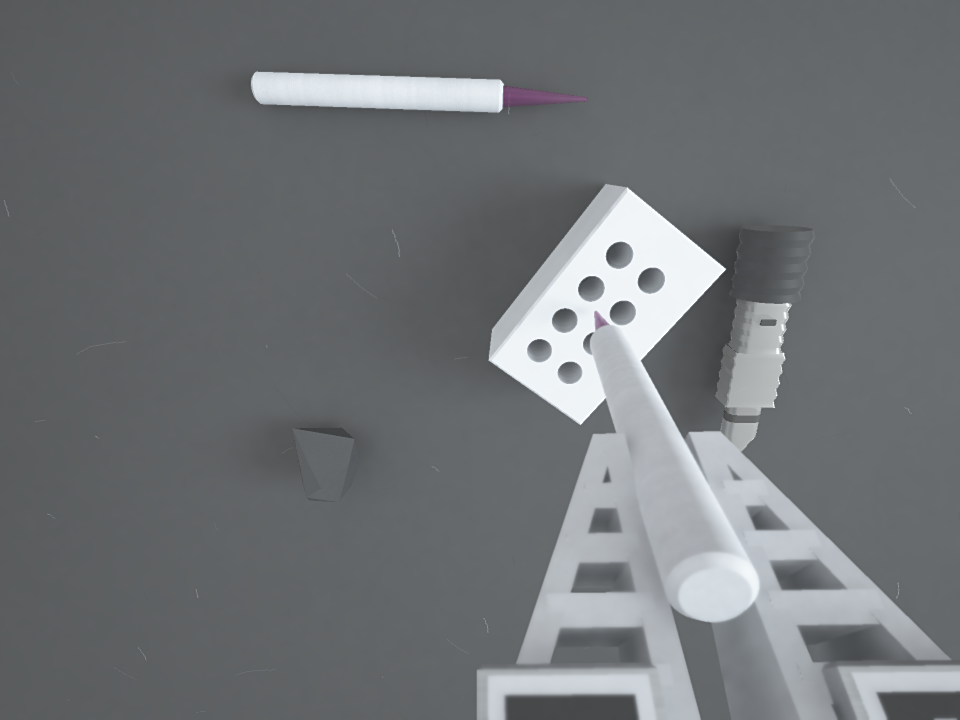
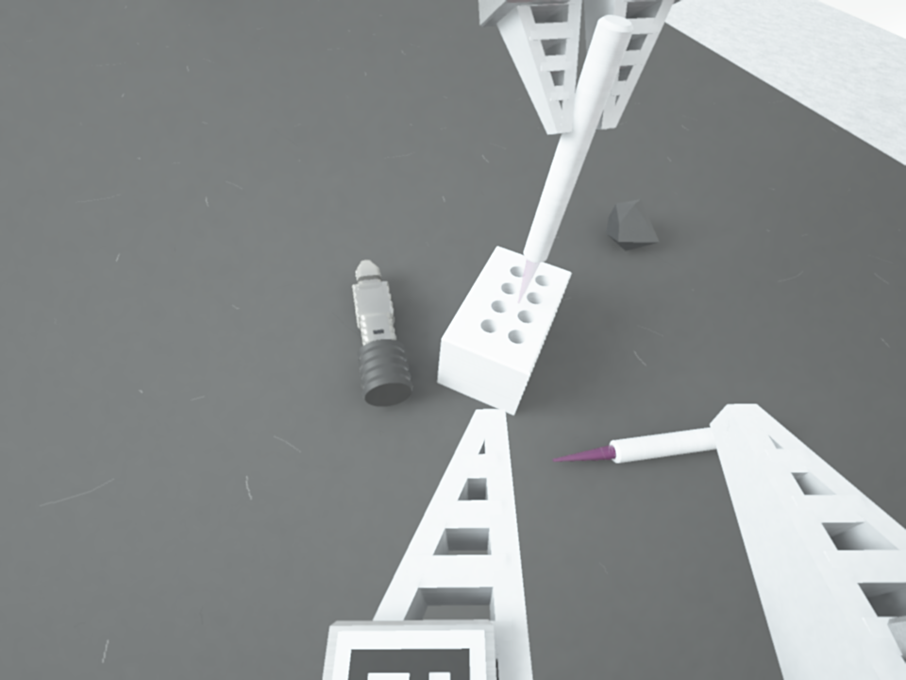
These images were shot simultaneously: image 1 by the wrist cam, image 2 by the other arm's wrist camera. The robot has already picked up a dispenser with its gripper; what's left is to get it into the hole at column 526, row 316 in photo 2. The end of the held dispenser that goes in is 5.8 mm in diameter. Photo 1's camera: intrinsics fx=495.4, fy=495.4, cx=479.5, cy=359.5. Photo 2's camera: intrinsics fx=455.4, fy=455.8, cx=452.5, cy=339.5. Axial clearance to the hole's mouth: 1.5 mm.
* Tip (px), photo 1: (596, 312)
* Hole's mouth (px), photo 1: (591, 288)
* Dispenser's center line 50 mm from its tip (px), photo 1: (625, 382)
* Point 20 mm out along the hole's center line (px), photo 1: (603, 307)
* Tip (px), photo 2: (518, 302)
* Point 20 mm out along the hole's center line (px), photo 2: (537, 282)
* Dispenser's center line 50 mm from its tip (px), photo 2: (554, 200)
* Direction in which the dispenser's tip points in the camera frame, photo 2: [-0.12, 0.61, 0.78]
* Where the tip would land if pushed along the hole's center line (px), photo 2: (517, 305)
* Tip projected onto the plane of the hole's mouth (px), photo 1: (595, 311)
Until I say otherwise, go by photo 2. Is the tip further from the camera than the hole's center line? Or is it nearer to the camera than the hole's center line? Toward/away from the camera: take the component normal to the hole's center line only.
Further
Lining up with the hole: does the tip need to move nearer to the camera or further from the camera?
Nearer
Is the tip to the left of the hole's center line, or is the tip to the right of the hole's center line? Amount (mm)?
Left, 5 mm
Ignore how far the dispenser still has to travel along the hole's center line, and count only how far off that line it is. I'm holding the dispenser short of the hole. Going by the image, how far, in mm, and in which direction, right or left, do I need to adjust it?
5 mm, right
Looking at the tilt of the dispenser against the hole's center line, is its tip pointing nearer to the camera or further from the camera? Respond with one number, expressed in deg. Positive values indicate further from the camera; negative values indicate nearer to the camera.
-1.3
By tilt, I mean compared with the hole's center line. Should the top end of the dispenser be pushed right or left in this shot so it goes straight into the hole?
Left.
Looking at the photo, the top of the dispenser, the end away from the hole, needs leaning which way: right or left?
left
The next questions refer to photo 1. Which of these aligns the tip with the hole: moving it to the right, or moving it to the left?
Left
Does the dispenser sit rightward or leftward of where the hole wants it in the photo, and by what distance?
Rightward, 2 mm
